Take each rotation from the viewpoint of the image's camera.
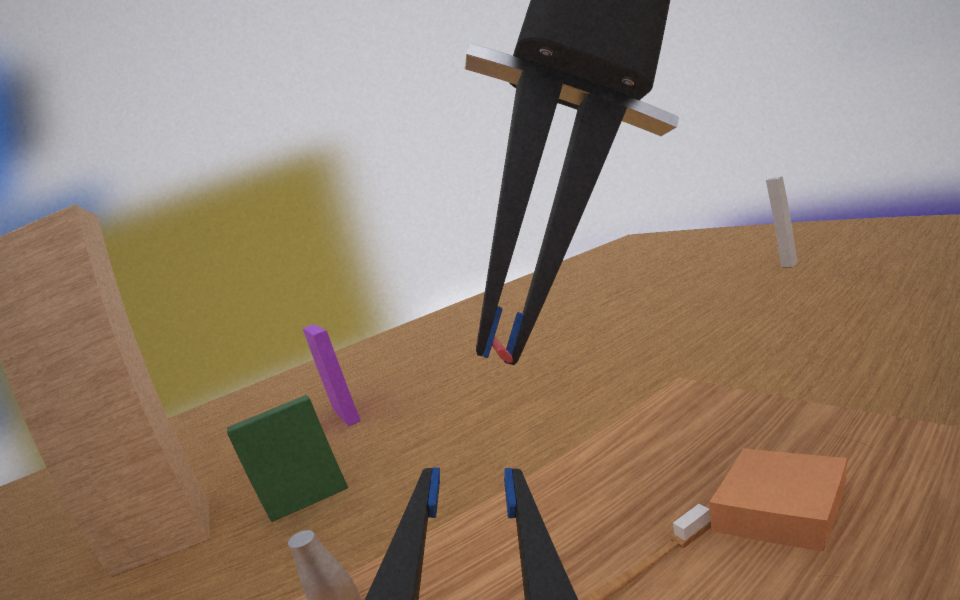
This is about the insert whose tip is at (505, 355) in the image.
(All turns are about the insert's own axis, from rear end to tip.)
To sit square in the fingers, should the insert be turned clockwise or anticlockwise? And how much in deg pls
25° anticlockwise
